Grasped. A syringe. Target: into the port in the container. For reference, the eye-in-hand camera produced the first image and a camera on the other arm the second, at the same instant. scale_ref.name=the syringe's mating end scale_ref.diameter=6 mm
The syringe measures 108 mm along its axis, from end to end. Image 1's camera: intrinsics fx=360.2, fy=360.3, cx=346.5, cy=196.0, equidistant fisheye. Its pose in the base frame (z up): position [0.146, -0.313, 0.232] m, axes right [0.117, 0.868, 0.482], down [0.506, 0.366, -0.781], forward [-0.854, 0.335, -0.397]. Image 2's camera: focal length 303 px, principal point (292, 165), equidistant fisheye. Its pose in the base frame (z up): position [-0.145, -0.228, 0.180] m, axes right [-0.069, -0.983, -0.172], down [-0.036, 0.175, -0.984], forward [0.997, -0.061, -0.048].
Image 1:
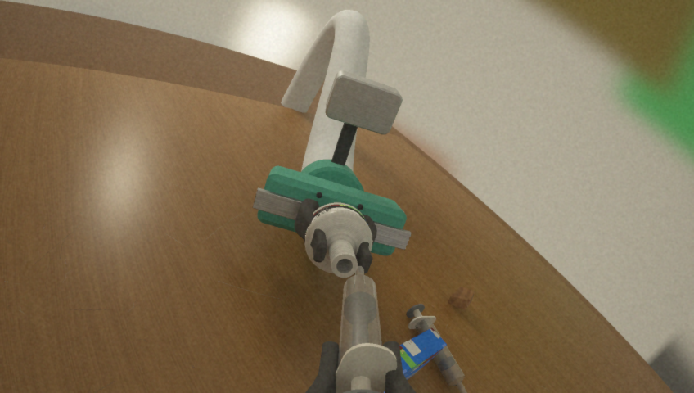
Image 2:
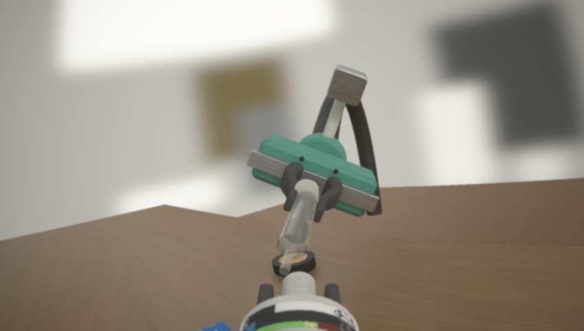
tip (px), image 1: (359, 269)
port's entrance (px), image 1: (344, 266)
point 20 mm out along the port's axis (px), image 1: (348, 282)
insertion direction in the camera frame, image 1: [-0.11, -0.26, 0.96]
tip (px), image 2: (284, 271)
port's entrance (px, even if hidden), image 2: (298, 284)
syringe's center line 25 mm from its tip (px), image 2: (292, 245)
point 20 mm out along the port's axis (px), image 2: (298, 261)
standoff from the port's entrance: 7 mm
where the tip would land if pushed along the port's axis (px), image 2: (283, 279)
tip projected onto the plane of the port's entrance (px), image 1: (357, 264)

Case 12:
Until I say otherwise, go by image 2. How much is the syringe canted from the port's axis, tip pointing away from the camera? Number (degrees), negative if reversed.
0

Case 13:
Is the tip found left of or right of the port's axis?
left

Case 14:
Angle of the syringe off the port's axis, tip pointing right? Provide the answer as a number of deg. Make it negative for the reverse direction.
-8

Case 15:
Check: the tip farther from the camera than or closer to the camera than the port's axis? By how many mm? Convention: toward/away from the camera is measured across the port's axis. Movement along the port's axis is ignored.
3 mm closer

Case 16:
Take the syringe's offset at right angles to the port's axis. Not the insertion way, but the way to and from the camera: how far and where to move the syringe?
3 mm farther from the camera

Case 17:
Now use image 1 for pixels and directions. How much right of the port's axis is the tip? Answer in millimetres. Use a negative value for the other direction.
8

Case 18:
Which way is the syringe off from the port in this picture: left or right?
right
